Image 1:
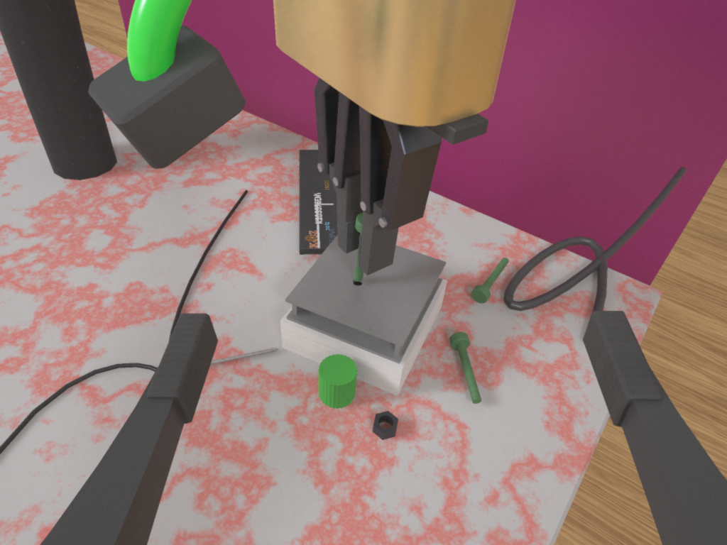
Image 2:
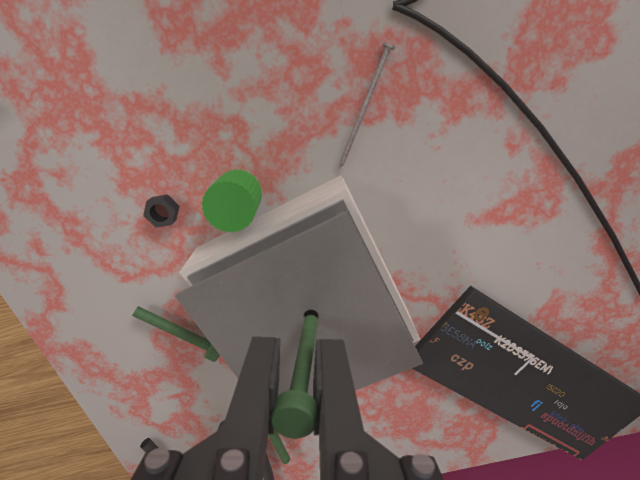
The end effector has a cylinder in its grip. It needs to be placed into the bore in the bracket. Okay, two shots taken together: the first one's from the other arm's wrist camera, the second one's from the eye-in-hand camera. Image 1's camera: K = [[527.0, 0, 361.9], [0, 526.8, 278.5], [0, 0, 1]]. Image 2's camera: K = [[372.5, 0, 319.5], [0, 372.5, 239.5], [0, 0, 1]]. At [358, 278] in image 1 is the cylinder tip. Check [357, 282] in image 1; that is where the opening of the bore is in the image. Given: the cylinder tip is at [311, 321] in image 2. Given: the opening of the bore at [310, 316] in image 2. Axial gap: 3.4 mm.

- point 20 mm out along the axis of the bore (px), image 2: [311, 349]
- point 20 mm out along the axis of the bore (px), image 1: [359, 257]
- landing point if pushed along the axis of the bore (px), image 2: [310, 316]

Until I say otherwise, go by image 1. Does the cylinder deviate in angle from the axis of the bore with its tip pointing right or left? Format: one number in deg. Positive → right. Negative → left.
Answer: -4
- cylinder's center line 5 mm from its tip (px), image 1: [359, 272]
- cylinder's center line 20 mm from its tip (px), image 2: [304, 355]
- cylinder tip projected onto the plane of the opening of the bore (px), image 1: [357, 282]
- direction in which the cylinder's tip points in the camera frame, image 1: [-0.11, 0.66, 0.75]

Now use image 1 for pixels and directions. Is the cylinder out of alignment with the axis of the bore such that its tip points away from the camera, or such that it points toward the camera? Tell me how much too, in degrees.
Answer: away, 5 degrees

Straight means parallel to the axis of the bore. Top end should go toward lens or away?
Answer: away

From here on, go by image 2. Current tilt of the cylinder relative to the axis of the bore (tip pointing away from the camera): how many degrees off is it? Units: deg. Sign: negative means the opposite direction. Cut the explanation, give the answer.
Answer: 0
